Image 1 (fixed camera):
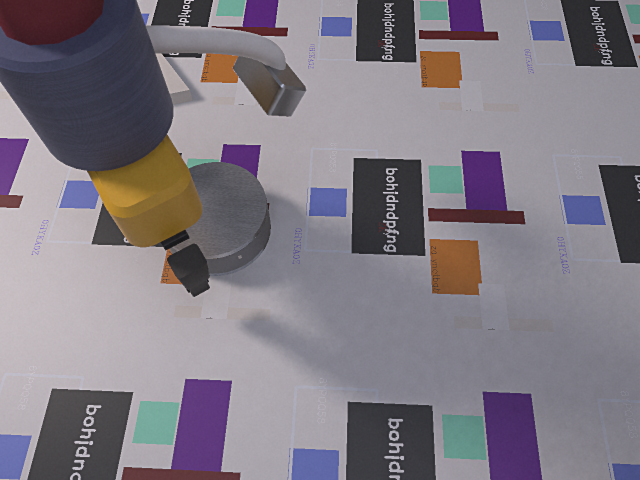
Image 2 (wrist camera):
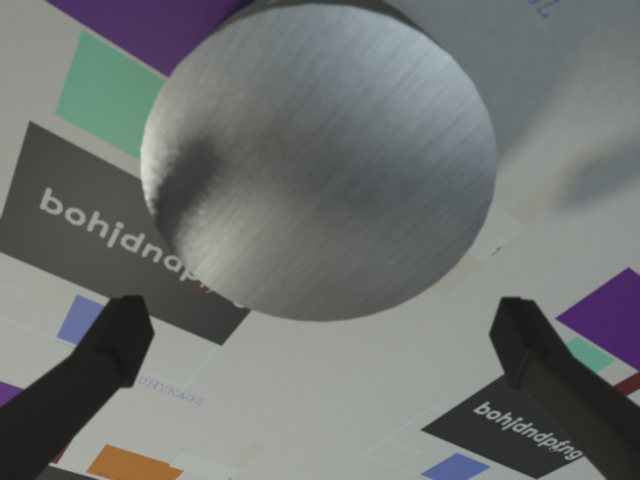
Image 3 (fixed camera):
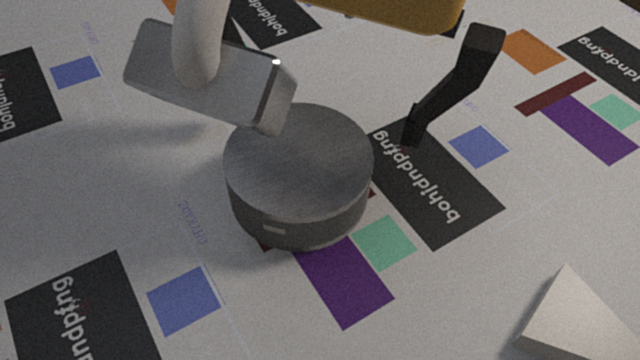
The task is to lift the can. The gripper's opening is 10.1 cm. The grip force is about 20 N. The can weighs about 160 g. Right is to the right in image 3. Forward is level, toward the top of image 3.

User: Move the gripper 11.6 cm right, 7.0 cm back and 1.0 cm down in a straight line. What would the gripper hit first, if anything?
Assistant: The can
